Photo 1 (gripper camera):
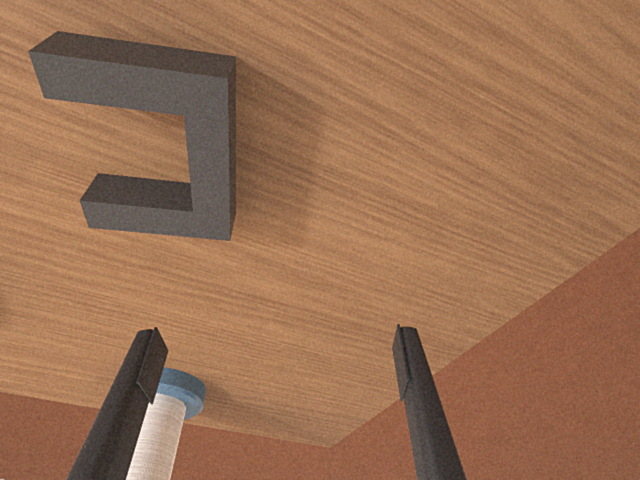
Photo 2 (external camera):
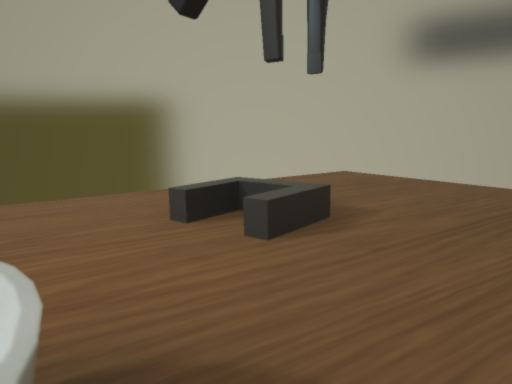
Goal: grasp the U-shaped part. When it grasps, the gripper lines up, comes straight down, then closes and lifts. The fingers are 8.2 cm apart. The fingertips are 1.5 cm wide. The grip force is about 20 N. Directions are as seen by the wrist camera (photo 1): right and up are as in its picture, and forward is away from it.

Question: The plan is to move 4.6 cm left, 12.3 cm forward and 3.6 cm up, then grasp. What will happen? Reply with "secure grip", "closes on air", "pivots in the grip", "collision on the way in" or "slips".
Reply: closes on air

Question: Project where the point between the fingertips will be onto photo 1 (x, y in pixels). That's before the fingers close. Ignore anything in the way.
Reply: [227, 238]

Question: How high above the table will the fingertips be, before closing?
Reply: 1.3 cm

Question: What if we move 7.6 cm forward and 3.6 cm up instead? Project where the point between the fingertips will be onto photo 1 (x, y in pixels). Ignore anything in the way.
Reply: [293, 237]

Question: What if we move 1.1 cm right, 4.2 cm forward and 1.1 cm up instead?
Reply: [311, 291]

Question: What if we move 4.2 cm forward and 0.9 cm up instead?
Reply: [288, 295]

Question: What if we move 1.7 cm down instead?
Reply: [279, 384]
